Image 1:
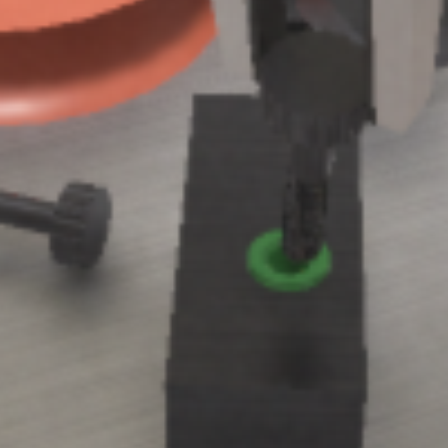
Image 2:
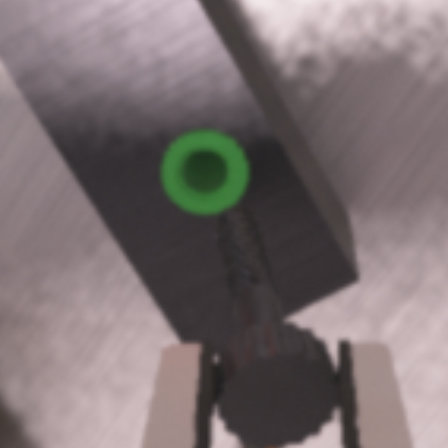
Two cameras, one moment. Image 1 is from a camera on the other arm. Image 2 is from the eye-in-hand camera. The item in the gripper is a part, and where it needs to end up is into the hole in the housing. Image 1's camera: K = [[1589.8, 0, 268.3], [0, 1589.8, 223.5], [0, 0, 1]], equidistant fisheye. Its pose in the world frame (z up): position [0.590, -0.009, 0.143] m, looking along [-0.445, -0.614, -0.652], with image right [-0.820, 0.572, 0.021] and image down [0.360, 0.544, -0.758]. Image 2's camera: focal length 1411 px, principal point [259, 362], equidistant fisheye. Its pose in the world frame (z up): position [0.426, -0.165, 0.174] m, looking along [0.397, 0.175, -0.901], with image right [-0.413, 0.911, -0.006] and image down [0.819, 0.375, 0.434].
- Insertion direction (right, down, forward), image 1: [-0.02, 0.76, 0.65]
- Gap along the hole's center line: 7 mm
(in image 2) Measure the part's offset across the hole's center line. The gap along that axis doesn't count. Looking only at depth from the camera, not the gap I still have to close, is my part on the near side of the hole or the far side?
It's on the far side.
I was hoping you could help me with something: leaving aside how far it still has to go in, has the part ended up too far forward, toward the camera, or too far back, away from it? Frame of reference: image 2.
back
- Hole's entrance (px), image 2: [204, 173]
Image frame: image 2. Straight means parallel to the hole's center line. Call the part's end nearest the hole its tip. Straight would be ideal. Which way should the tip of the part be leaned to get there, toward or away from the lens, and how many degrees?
Away from the lens, 12°
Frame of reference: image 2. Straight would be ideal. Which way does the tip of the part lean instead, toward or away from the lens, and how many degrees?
Toward the lens, 12°
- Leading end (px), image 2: [235, 222]
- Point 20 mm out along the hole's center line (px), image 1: [293, 148]
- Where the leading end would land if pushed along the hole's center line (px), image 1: [299, 284]
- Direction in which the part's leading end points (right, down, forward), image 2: [-0.14, -0.61, 0.78]
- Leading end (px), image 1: [301, 246]
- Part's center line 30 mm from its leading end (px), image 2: [268, 358]
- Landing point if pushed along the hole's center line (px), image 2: [236, 204]
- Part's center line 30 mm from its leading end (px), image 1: [314, 114]
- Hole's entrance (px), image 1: [289, 255]
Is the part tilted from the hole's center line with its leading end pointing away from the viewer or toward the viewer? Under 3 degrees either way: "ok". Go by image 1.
Away
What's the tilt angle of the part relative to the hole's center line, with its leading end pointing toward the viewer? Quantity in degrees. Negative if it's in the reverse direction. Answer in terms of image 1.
-15
